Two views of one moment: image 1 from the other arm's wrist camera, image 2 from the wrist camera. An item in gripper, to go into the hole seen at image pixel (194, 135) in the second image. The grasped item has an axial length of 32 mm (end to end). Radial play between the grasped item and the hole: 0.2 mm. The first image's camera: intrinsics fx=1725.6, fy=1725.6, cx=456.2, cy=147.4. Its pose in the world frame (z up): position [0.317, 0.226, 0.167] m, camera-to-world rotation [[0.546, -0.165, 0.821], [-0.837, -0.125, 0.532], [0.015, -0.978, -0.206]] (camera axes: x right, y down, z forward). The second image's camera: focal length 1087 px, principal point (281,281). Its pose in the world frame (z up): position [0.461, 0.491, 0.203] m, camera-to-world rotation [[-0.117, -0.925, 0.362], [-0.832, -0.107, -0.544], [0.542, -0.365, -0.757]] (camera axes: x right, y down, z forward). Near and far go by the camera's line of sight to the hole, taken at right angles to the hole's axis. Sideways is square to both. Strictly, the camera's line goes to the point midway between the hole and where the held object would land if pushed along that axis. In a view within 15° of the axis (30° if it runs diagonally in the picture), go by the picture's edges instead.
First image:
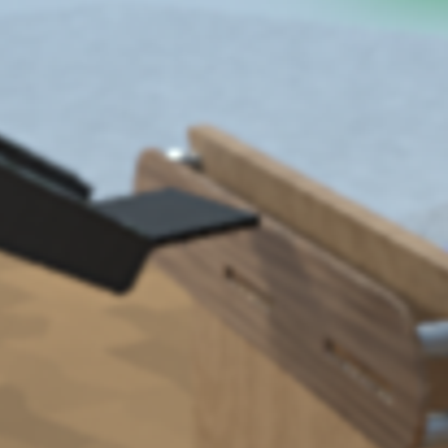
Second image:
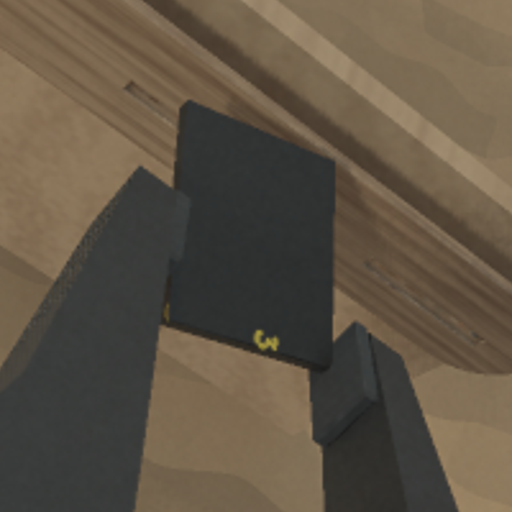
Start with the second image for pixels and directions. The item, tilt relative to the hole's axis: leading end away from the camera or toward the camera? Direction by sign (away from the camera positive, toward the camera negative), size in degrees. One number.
-4
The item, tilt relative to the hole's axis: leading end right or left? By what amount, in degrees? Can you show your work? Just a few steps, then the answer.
Leading end at (260,133)
30 mm back along its center line: (250,333)
If it were straight, that would be at (180,301)
The difference has a component of 78.3 px right
At about 8.18 px/mm, that's 78.3 / 8.18 = 9.6 mm
Its tail end leans asin(9.6 / 30) = 19° that way, so its leading end points left
So: Left, 19°
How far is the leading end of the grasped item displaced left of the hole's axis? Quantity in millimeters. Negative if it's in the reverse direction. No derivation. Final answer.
-8.3
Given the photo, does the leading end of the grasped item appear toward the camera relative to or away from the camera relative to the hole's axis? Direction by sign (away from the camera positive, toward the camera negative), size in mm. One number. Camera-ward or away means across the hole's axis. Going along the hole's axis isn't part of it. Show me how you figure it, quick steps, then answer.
The second image: leading end at (260,133), hole at (194,135)
The first image: leading end at (215,206), hole at (248,288)
Let g be the gap along the axis, d the offset away from the second image's camera, and s the offset to the right in the second image
s ≈ 8.3 mm
In the second image it looks -4.4 mm out along the axis: 0.76 g + 0.65 d - 0.02 s = -4.4
In the first image it looks -14.6 mm across the axis (down is positive): 1.0 d + 0.07 s = -14.6
Solving: g = 7.4 mm, d = -15.2 mm
So: -15.2
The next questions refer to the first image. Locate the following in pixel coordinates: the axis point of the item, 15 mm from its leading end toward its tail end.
(143,220)
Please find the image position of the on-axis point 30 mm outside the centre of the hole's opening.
(80,309)
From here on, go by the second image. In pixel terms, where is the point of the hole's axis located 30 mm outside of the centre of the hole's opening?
(114,284)
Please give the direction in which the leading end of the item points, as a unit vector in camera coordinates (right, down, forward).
[0.03, -0.89, 0.46]
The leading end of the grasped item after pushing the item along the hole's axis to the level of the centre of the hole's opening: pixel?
(277,98)
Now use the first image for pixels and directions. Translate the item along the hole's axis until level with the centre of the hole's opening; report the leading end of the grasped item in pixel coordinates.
(256,201)
